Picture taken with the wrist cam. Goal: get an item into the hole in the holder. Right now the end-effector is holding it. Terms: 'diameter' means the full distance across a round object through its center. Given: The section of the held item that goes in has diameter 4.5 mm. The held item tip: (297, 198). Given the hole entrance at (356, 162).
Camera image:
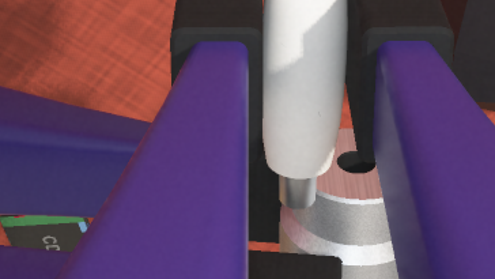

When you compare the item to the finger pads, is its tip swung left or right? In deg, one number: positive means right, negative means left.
-1
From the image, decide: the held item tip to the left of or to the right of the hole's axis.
left
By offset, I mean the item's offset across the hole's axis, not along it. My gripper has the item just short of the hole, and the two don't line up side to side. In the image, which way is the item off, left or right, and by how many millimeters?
Left, 7.4 mm
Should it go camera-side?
No.
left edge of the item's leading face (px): (278, 197)
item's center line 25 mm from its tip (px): (305, 17)
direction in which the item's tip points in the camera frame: [-0.03, 0.93, 0.37]
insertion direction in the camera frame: [-0.02, 0.93, 0.37]
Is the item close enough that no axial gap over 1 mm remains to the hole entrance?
yes
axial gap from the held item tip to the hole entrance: 0.2 mm
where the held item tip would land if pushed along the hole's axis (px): (297, 199)
